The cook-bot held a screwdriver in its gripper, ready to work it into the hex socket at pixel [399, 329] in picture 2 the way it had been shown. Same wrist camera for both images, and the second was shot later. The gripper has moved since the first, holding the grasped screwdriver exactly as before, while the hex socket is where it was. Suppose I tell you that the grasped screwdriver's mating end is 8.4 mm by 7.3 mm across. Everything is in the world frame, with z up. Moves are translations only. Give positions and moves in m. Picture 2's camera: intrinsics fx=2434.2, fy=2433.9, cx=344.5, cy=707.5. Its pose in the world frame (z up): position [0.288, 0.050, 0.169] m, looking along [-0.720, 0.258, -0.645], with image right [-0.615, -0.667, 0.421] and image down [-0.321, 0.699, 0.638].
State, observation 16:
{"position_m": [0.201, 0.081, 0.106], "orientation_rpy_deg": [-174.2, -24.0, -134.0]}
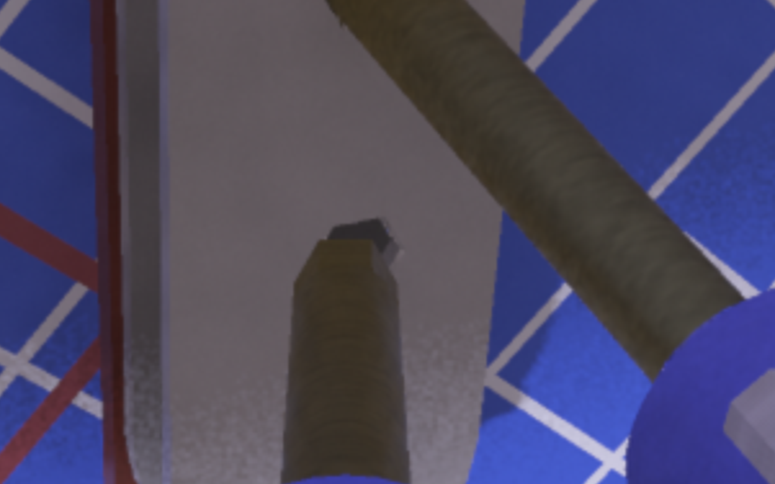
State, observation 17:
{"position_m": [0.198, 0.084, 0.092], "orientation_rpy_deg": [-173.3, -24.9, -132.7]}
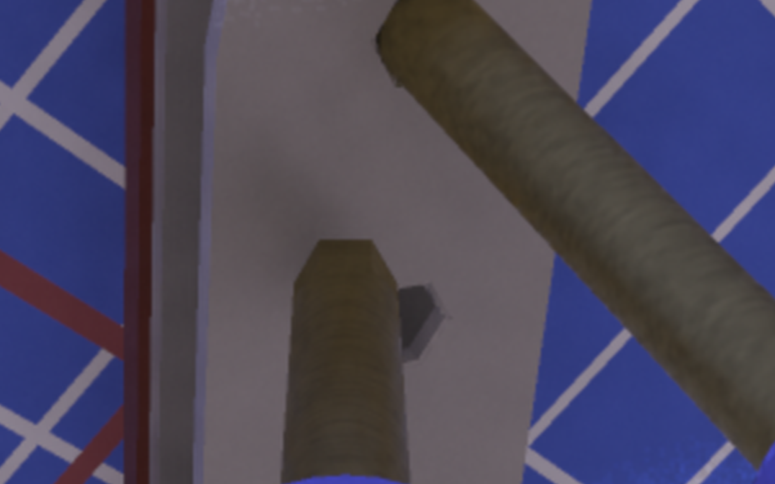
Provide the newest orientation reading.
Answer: [-173.3, -24.9, -132.7]

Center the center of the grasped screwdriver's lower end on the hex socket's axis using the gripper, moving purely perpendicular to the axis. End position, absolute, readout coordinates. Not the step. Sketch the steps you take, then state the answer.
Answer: Now at [0.198, 0.084, 0.092]
Move by [-0.011, 0.001, 0.000]
x: 0.198 - 0.011 = 0.187
y: 0.084 + 0.001 = 0.085
z: 0.092 + 0.000 = 0.092
Answer: [0.187, 0.085, 0.092]
